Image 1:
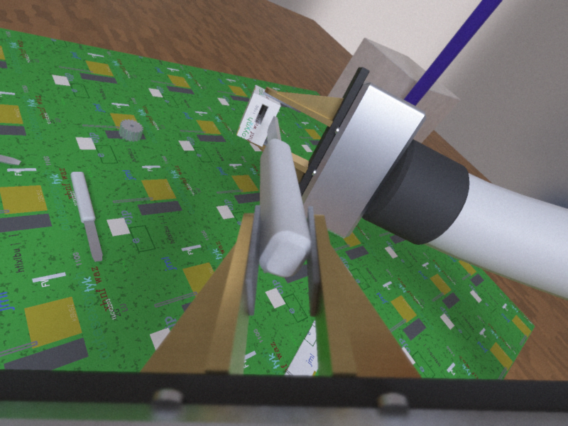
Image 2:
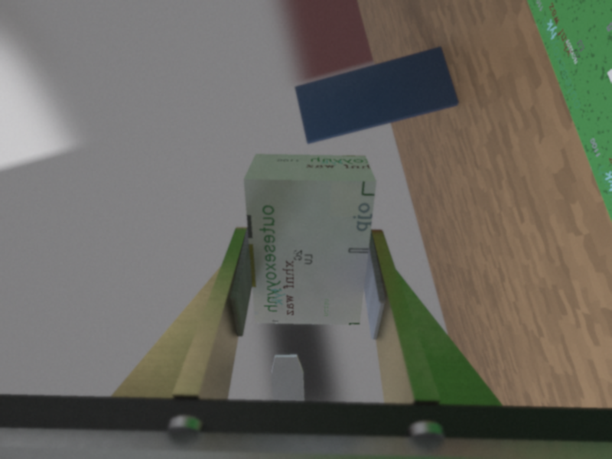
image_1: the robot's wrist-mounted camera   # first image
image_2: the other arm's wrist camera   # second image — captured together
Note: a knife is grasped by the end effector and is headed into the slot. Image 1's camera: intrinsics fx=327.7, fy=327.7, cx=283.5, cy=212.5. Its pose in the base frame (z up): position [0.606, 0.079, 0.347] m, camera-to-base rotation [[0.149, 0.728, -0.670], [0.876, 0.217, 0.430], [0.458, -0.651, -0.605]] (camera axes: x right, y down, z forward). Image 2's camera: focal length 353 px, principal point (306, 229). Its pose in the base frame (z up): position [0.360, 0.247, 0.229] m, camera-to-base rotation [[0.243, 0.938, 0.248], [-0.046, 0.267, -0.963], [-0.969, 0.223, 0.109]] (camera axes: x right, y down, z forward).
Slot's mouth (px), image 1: (261, 114)
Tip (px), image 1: (271, 121)
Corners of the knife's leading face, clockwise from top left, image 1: (273, 115), (275, 116), (270, 126), (268, 126)
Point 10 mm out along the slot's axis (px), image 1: (261, 117)
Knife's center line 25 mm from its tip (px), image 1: (273, 133)
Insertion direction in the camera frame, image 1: [-0.05, -0.46, 0.89]
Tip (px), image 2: (285, 356)
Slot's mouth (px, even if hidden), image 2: (293, 302)
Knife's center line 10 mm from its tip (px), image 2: (287, 377)
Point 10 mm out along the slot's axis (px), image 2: (293, 326)
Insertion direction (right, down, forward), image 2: [0.01, -0.87, -0.49]
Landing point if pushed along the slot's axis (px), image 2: (285, 317)
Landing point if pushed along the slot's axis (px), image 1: (271, 116)

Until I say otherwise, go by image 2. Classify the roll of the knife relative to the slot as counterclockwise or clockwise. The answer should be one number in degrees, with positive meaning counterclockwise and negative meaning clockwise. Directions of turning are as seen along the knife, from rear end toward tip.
-1

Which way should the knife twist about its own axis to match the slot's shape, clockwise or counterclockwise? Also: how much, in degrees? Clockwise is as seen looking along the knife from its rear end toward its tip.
1° counterclockwise

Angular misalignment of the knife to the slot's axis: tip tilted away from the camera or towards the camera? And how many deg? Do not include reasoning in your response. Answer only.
2° away

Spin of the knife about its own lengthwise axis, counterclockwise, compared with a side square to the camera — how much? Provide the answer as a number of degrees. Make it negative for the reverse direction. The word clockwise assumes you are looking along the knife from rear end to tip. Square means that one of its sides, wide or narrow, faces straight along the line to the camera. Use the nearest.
6

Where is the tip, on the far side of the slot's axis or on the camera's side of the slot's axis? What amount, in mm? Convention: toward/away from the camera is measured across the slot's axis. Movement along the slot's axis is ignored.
6.3 mm to the camera's side

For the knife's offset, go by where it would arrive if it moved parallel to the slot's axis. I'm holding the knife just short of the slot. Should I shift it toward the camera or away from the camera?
I should shift it away from the camera.

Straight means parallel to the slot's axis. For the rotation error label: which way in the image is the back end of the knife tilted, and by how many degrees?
Right, 2°

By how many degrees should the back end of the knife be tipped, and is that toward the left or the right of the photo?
2°, toward the left.

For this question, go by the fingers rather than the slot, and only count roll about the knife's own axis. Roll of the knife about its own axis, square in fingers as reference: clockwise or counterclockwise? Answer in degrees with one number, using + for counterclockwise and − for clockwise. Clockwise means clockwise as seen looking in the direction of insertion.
-26
